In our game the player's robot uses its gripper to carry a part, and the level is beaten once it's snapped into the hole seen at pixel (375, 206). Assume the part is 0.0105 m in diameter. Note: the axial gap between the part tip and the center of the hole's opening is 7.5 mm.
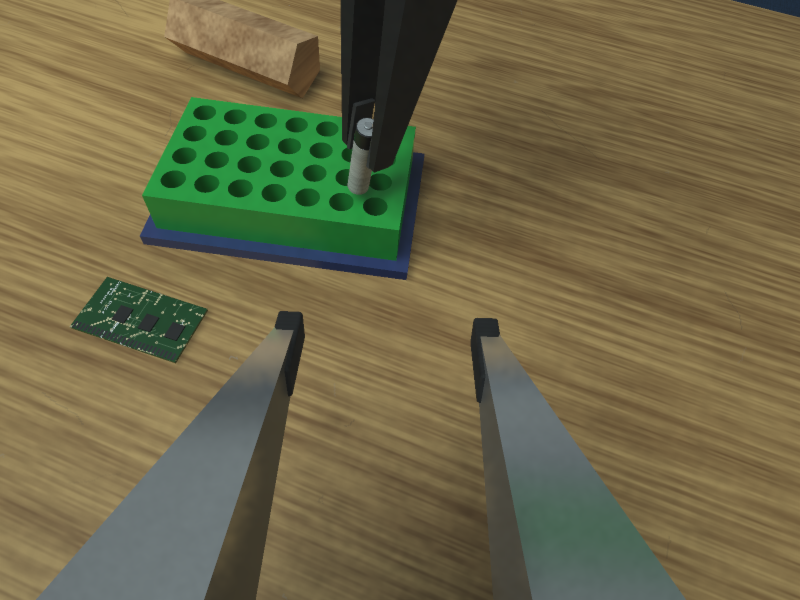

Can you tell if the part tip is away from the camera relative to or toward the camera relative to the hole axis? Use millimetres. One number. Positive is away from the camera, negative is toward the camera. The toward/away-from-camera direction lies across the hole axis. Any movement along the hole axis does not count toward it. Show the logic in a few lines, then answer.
Leading end at x=358, y=186, hole at x=375, y=206
Gap along the axis ≈ 7.5 mm
Pushed straight in, it lands at x=358, y=196
Its miss has a component of 9.4 px away from the camera
Scale that way ≈ 1.48 px/mm
Offset = 9.4 / 1.48 = 6.4 mm
=> 6.4

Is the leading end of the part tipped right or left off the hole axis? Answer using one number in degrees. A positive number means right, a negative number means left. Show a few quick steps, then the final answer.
Leading end at x=358, y=186
30 mm back along its center line: x=364, y=147
If it were straight, that would be at x=358, y=139
The difference has a component of 6.8 px right
At about 2.23 px/mm, that's 6.8 / 2.23 = 3.0 mm
Its upper end leans asin(3.0 / 30) = 6° that way, so its leading end points left
=> -6

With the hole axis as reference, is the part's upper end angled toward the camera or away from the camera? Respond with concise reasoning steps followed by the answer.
If it were straight, the part would be seen about 44° from end-on
It's seen about 35° from end-on
Its upper end leans 44 - 35 = 9° toward the camera, so its leading end points away from the camera
=> Toward

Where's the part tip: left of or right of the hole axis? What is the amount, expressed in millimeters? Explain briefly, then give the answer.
Leading end at x=358, y=186, hole at x=375, y=206
Gap along the axis ≈ 7.5 mm
Pushed straight in, it lands at x=358, y=196
Its miss has a component of 17.3 px left
Scale that way ≈ 1.99 px/mm
Offset = 17.3 / 1.99 = 8.7 mm
=> Left, 8.7 mm

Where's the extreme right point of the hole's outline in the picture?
x=387, y=206

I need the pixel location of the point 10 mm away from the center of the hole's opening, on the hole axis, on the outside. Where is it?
x=375, y=192
